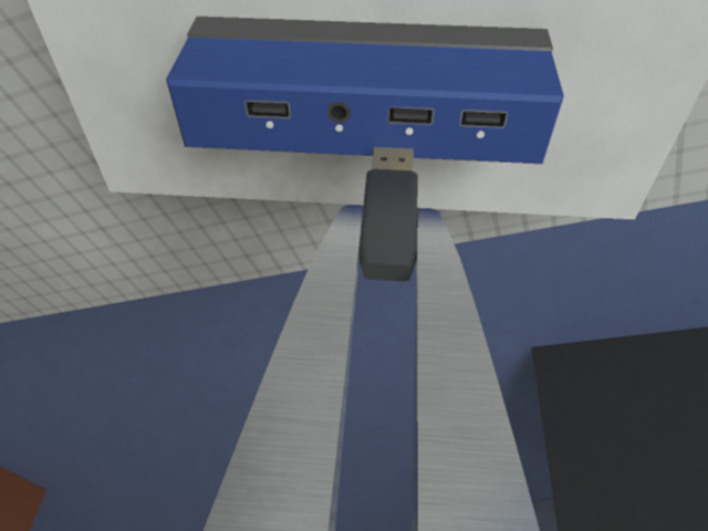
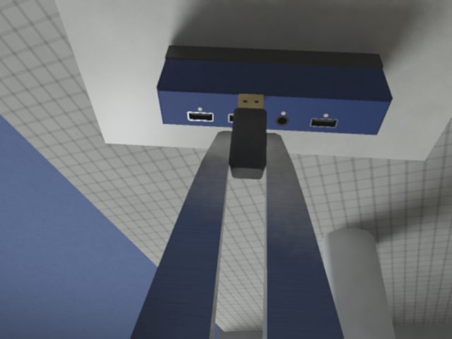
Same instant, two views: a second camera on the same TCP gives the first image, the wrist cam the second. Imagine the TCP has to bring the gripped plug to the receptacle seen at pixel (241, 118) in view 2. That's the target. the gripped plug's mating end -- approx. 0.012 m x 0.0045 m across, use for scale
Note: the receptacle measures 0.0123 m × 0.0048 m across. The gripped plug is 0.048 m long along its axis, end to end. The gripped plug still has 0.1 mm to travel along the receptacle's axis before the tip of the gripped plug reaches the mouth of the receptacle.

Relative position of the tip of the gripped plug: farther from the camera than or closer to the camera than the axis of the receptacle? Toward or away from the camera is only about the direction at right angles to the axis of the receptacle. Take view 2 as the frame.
closer
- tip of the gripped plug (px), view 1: x=393, y=153
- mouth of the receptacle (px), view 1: x=410, y=115
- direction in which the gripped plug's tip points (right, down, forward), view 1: [0.08, -0.76, 0.65]
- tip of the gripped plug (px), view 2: x=251, y=97
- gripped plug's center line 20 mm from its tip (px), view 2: x=249, y=126
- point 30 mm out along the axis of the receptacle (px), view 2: x=237, y=162
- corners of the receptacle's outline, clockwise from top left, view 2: x=229, y=114, x=253, y=115, x=253, y=122, x=229, y=121
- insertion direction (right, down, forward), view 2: [0.08, -0.76, 0.65]
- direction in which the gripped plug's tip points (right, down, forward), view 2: [0.08, -0.76, 0.65]
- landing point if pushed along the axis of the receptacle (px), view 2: x=251, y=97
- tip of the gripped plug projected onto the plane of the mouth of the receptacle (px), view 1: x=393, y=153
